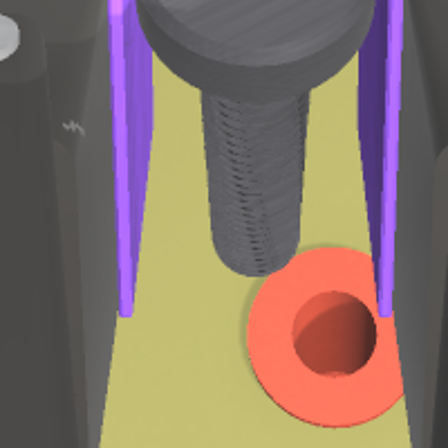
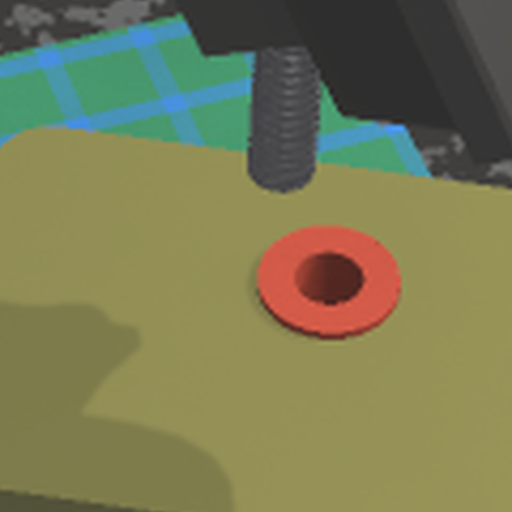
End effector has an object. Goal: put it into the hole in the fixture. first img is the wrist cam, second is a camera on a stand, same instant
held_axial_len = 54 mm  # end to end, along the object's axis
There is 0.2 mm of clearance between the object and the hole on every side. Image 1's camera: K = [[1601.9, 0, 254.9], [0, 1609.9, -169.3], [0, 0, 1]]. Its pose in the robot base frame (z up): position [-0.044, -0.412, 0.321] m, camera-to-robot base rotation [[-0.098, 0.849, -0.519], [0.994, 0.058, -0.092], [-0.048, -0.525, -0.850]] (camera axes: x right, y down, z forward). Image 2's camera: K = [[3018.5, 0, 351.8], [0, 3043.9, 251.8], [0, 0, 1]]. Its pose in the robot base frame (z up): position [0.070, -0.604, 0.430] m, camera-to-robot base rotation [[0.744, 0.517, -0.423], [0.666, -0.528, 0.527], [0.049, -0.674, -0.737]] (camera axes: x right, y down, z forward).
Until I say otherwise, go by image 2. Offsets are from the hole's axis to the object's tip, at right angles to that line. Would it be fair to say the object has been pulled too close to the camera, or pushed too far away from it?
pulled

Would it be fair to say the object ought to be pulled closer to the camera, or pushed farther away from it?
pushed

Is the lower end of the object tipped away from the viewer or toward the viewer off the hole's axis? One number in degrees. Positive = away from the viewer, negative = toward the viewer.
-3

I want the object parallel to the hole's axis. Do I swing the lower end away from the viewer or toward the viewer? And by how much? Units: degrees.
Away, 3°

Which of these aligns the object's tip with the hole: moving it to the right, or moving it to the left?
Right

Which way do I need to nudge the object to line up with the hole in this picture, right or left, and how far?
Right, 6 mm
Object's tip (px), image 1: x=255, y=234
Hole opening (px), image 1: x=334, y=333
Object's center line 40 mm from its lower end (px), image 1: x=255, y=44
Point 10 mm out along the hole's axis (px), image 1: x=333, y=305
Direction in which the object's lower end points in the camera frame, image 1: [0.00, 0.53, 0.85]
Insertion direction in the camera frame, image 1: [0.05, 0.52, 0.85]
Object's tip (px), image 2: x=280, y=170
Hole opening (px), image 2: x=329, y=278
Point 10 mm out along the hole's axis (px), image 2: x=332, y=221
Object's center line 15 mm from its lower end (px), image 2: x=288, y=71
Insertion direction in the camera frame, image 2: [-0.05, 0.67, 0.74]
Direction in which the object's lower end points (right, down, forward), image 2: [-0.07, 0.70, 0.71]
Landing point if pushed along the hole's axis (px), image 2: x=275, y=299
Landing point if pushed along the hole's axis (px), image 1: x=265, y=303
